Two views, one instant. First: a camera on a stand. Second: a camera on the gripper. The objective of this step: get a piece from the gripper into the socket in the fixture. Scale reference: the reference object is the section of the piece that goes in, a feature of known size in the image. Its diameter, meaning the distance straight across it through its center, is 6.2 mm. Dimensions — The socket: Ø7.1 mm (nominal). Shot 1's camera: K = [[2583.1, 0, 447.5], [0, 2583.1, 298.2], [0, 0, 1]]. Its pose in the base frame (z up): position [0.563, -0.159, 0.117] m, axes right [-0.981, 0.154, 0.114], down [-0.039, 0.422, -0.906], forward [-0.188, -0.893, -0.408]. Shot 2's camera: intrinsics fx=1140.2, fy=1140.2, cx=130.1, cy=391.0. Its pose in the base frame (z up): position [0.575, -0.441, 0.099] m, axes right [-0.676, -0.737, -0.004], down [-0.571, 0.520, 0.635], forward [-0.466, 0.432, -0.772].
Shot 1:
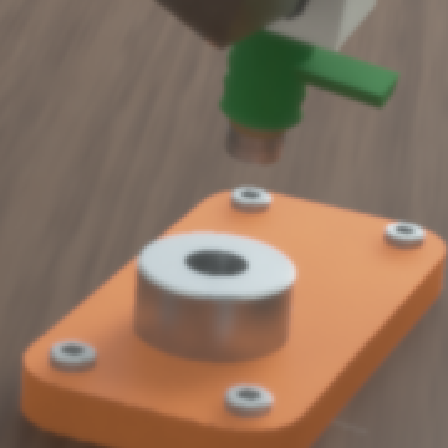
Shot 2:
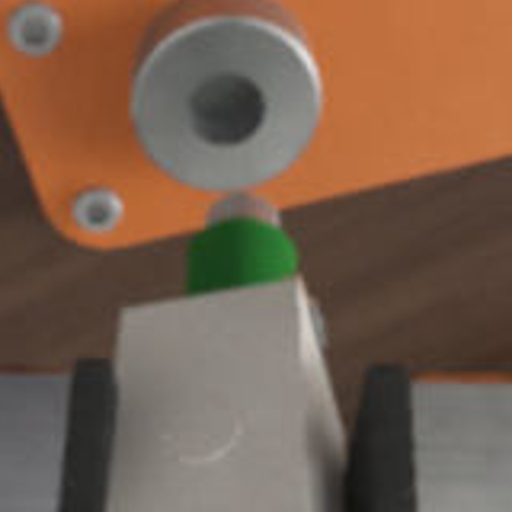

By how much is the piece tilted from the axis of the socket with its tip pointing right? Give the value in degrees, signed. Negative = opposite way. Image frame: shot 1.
-4
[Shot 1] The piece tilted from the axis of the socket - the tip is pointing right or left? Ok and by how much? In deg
left, 4°
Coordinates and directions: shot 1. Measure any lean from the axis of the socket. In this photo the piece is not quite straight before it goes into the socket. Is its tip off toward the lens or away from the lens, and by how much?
Away from the lens, 9°
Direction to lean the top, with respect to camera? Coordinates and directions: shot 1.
Away from the camera.
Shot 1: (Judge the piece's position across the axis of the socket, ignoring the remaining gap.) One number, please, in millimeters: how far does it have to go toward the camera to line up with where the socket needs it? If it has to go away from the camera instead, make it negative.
-1.3 mm
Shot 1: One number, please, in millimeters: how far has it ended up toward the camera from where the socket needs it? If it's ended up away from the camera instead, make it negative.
+1.3 mm
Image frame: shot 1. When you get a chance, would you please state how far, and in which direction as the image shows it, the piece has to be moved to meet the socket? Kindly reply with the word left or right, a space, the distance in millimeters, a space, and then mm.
left 2.9 mm
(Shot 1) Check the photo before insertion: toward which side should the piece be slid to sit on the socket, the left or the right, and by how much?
The left, 2.9 mm
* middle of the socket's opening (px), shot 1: (216, 263)
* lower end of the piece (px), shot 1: (253, 150)
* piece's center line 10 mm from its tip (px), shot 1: (268, 68)
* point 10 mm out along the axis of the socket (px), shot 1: (224, 178)
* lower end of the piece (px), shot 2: (241, 220)
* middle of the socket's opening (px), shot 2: (226, 110)
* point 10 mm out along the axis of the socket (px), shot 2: (233, 163)
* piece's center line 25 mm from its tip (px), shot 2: (236, 454)
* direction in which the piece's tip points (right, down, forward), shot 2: [0.08, -0.74, 0.67]
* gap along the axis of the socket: 14.0 mm
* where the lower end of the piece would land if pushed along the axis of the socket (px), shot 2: (231, 141)
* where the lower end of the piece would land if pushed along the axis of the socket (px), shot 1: (242, 270)
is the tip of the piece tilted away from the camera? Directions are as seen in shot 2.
no
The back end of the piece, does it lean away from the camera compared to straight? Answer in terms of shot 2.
Yes
